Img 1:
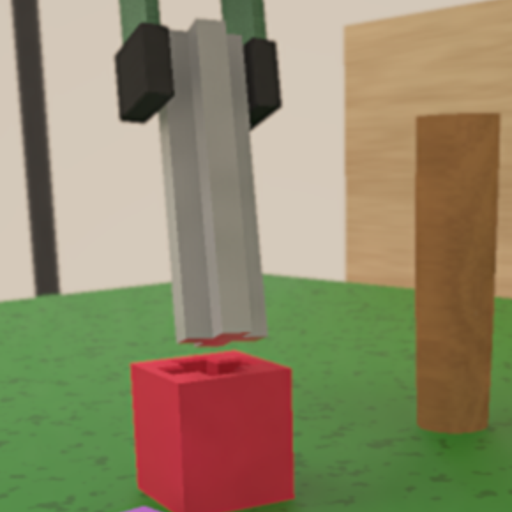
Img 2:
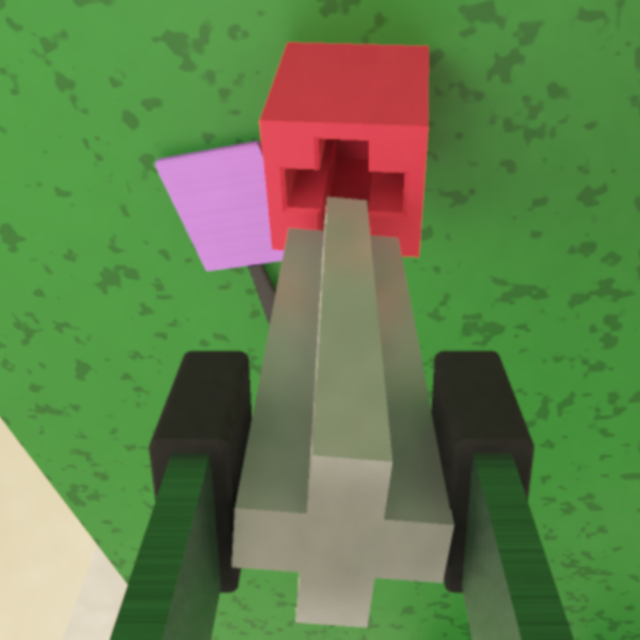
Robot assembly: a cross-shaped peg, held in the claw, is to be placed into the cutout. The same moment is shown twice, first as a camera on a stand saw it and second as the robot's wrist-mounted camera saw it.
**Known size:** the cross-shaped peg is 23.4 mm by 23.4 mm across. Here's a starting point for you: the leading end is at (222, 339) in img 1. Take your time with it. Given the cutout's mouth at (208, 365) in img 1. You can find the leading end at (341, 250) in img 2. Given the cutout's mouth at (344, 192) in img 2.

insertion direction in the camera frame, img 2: [0.09, -0.64, 0.77]
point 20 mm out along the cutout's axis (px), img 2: (334, 252)
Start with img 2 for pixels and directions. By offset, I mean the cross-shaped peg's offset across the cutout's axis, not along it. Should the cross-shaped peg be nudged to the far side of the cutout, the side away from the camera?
No
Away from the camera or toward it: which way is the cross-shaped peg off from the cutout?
away
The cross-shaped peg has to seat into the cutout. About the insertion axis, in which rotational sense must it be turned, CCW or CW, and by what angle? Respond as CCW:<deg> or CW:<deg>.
CCW:6
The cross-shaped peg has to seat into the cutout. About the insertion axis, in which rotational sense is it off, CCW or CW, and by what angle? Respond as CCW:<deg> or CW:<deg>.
CW:6
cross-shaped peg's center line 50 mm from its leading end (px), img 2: (341, 376)
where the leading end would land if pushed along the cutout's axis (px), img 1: (223, 370)
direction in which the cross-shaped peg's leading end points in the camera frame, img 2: [0.00, -0.38, 0.93]
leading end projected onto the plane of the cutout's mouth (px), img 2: (345, 226)
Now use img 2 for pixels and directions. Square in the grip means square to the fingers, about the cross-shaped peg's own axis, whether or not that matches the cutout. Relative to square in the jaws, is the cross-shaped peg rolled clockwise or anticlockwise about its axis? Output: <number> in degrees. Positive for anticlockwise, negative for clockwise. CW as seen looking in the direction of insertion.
-6
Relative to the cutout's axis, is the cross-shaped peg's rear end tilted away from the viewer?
no
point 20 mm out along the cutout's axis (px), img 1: (205, 294)
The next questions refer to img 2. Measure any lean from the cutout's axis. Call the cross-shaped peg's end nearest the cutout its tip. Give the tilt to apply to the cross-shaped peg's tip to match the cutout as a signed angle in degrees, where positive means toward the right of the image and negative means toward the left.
+3°
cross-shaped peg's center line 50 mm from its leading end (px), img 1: (207, 159)
